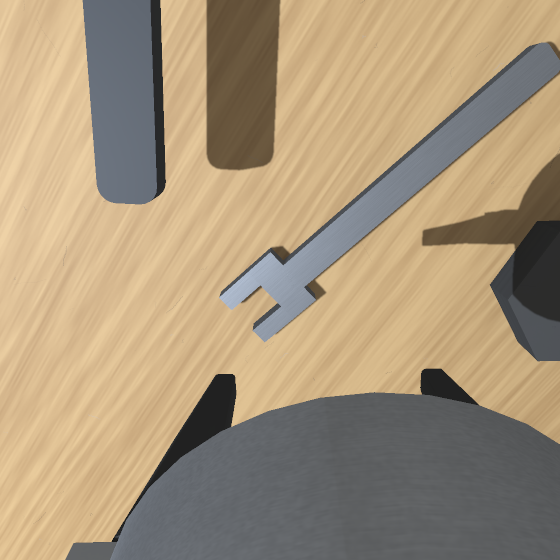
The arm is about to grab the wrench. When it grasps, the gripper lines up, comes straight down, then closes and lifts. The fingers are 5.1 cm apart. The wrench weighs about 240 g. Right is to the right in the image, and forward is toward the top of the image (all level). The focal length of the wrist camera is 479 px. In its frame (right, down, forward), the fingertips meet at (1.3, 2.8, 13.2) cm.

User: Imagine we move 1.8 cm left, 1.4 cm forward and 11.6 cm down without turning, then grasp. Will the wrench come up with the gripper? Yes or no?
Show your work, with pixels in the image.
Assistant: Open fingertips: (220, 235) and (323, 231)
Their height above the table: 0.7 cm
Way in: a finger hits the wrench at (324, 238).
Answer: No

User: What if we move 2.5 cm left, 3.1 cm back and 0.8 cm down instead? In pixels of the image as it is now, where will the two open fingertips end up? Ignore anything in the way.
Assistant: (160, 455) and (322, 451)

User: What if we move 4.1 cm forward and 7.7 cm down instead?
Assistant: (250, 193) and (378, 188)

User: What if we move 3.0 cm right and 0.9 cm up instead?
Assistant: (347, 402) and (545, 397)
